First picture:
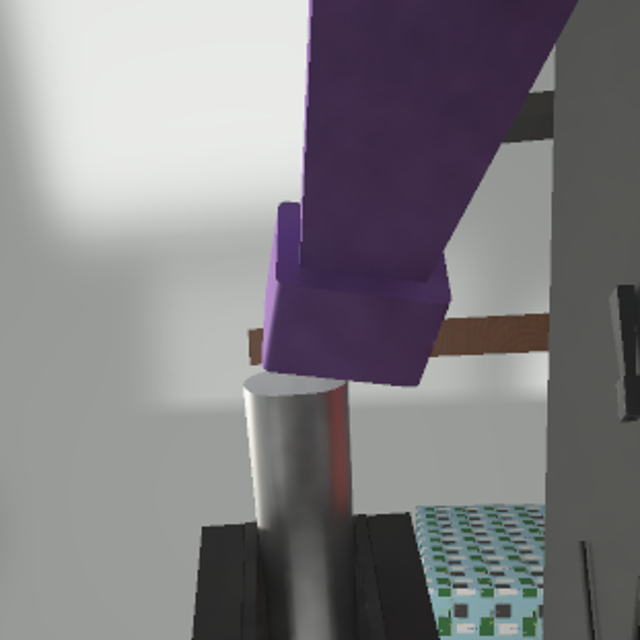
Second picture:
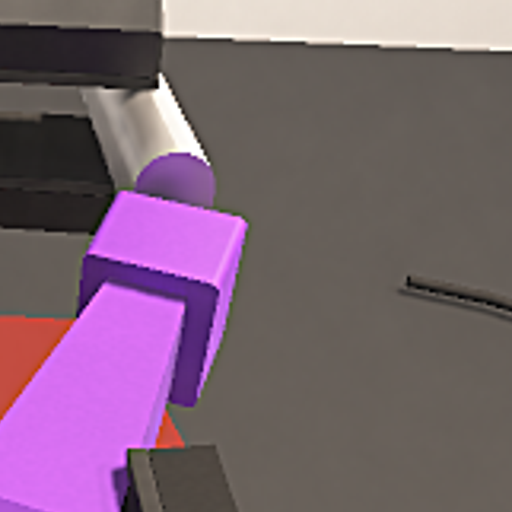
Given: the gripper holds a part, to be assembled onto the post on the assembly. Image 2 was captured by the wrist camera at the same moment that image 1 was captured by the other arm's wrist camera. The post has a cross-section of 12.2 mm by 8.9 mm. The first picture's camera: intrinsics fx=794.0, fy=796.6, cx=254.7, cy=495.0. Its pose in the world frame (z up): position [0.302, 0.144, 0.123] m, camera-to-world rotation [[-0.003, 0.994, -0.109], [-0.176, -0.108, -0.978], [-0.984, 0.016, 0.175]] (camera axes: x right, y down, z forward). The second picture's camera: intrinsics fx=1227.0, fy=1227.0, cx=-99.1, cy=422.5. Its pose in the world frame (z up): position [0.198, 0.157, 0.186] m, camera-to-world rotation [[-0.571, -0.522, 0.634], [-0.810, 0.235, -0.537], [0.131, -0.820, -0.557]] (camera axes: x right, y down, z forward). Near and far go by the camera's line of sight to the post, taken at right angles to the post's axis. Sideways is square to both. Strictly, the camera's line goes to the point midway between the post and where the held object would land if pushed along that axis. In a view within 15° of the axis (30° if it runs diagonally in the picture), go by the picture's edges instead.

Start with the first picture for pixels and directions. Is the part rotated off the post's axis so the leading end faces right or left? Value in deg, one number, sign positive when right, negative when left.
-12
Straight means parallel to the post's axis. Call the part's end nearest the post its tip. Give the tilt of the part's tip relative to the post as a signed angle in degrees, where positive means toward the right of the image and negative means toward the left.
-12°
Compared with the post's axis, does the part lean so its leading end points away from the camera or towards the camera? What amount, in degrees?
24° away
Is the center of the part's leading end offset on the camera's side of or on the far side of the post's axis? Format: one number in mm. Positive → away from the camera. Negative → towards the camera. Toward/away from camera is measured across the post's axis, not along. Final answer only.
-0.2
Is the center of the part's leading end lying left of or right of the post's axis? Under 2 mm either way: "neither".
Right
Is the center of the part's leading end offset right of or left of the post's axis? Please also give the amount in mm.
5.2 mm right
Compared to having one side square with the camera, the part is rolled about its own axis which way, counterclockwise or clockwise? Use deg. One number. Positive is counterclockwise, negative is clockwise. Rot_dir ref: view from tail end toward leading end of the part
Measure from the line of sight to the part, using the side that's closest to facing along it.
11
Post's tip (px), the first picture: (295,380)
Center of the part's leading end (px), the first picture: (339,338)
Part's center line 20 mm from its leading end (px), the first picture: (381,173)
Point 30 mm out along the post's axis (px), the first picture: (275,90)
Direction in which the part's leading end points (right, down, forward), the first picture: [-0.11, 0.60, 0.79]
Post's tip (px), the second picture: (172,204)
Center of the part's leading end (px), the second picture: (171,266)
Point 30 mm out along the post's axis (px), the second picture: (234,345)
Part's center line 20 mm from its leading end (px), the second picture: (116,385)
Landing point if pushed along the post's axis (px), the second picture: (163,247)
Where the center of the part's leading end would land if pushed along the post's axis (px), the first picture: (340,377)
